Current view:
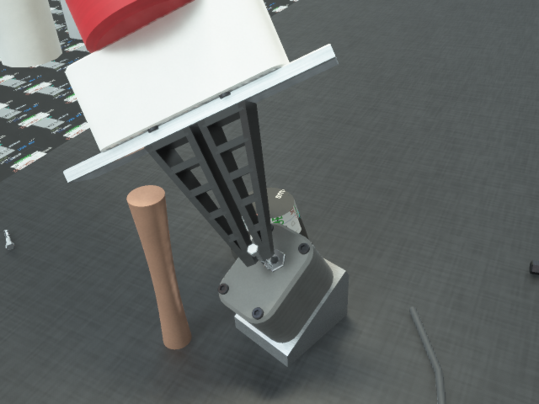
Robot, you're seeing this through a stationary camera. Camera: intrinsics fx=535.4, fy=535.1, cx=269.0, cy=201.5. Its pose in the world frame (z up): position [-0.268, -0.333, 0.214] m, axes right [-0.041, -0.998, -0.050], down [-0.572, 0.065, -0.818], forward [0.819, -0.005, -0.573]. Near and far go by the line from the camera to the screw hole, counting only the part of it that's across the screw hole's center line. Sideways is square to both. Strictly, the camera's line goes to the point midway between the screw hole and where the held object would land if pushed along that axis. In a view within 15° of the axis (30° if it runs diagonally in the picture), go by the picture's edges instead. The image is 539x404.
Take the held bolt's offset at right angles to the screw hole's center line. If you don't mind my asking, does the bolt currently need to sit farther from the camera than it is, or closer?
farther

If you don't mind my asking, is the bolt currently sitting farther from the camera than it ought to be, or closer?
closer

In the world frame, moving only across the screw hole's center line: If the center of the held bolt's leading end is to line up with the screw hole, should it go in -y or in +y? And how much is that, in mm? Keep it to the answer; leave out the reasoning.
-y, 2 mm

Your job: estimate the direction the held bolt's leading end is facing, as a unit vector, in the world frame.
[0.33, -0.36, -0.87]

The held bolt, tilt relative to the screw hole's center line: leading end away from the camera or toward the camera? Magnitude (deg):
0 deg

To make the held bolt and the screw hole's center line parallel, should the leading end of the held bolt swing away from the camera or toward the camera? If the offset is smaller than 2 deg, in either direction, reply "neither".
neither

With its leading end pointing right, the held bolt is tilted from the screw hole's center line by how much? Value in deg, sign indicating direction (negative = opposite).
0

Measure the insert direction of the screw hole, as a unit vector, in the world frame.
[0.34, -0.36, -0.87]

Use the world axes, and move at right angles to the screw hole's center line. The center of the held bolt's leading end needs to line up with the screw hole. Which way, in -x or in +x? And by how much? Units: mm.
+x, 3 mm

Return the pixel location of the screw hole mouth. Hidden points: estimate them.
(274, 259)

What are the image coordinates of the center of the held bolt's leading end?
(270, 266)

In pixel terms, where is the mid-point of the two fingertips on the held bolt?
(261, 260)

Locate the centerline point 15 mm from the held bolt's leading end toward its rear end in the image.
(256, 252)

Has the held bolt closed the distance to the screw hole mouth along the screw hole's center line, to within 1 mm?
yes

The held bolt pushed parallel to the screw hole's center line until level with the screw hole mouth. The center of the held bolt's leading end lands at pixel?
(270, 267)
